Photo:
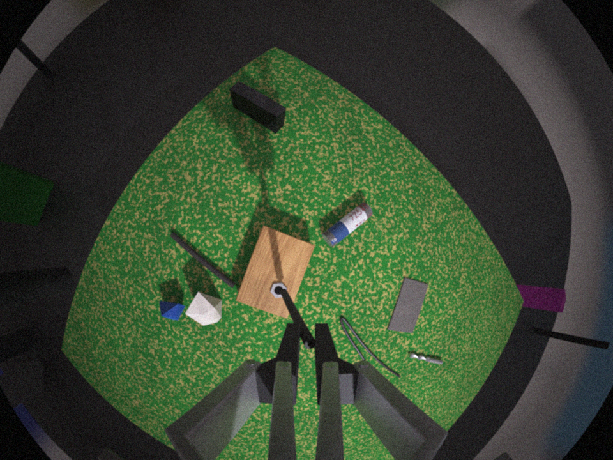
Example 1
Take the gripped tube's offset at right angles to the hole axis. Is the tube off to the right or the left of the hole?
It's off to the right.
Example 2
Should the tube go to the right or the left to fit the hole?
It should go to the left.
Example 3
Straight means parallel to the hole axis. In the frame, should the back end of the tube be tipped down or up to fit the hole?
up
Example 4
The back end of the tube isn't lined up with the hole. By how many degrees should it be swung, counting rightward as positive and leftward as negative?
-5°
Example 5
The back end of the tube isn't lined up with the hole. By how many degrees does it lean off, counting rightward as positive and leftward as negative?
+5°
